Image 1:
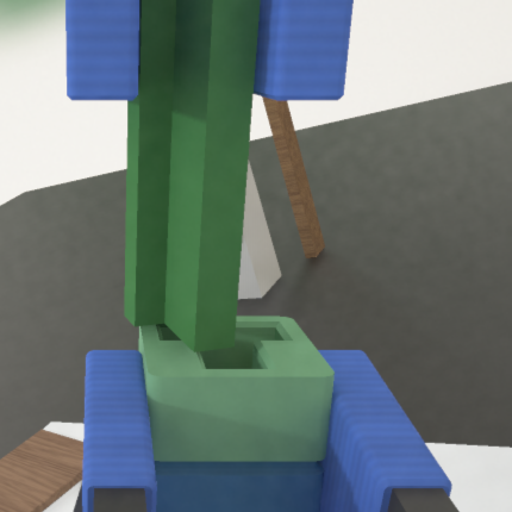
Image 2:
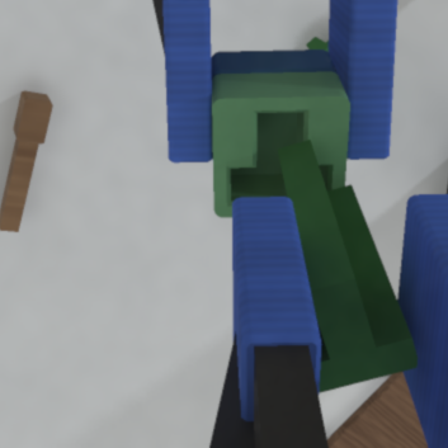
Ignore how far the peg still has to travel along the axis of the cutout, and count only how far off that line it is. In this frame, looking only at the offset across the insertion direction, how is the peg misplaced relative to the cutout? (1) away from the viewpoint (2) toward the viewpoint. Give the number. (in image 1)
1
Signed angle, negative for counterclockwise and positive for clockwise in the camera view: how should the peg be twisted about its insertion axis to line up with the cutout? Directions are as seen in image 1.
17°
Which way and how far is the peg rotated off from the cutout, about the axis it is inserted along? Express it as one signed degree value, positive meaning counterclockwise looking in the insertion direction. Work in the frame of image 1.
+17°
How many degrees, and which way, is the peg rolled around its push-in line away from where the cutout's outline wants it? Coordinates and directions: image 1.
17° counterclockwise.
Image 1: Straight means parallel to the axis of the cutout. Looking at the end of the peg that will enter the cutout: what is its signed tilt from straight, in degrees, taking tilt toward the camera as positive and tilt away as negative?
-3°
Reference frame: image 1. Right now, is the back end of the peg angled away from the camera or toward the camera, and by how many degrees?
Toward the camera, 3 degrees
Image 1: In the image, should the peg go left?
No
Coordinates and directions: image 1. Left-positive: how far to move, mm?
-4.7 mm
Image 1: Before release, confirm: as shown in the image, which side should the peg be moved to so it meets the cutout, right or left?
Right
